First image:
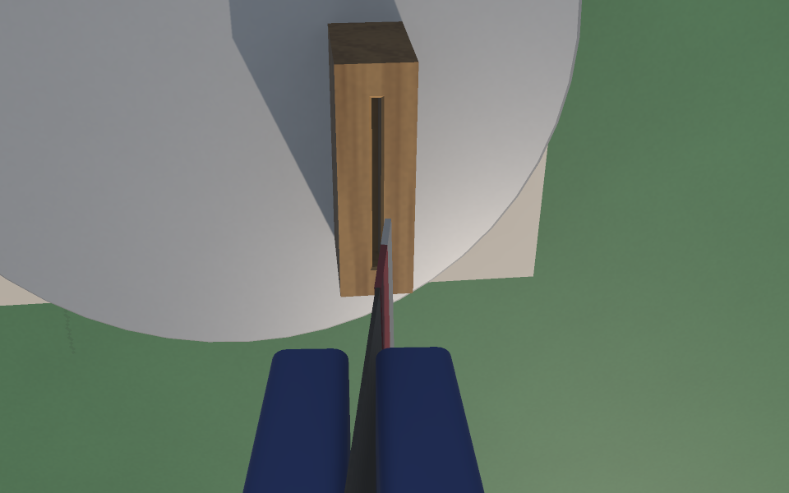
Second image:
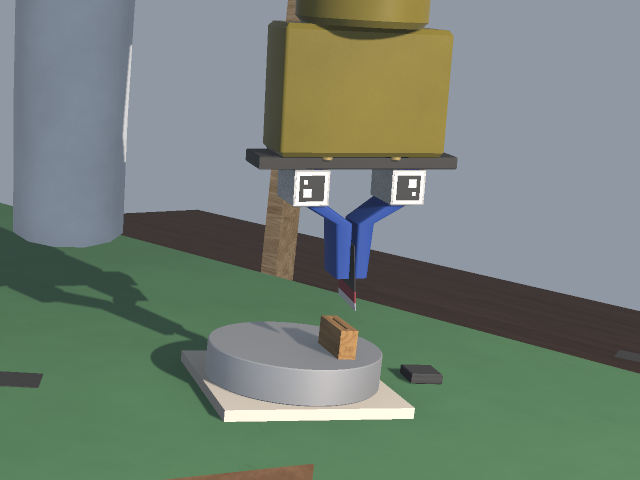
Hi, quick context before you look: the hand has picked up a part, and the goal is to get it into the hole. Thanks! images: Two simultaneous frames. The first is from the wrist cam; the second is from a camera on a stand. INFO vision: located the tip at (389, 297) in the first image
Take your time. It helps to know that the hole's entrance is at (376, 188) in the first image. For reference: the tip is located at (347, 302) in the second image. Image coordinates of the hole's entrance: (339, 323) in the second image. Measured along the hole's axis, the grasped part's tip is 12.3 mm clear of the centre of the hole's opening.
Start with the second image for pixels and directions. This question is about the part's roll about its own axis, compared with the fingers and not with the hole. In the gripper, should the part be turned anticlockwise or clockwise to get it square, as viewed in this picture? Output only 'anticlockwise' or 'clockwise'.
clockwise
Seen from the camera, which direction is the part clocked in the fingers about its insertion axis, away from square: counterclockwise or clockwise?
counterclockwise
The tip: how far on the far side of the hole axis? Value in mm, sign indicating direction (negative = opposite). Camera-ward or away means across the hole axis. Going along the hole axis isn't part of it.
-6.1
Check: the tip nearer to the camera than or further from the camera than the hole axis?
nearer
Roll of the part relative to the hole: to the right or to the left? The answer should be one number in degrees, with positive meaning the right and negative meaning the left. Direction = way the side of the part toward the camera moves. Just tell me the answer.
1.5
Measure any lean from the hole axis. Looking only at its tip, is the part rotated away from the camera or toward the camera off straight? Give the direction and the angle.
Away from the camera, 12.6°
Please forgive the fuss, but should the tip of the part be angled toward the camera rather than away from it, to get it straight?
Yes
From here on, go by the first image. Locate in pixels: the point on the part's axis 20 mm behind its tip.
(369, 452)
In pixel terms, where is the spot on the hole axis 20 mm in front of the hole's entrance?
(396, 285)
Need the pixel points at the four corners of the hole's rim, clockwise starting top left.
(371, 98), (381, 98), (381, 267), (372, 268)
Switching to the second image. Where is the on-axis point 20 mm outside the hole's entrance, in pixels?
(343, 284)
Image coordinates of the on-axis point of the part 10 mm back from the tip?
(346, 283)
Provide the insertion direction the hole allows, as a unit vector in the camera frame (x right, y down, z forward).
[-0.11, 0.98, 0.16]
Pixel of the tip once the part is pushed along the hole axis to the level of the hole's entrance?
(344, 326)
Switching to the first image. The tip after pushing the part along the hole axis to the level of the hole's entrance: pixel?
(378, 238)
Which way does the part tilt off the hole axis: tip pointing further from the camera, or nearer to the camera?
nearer
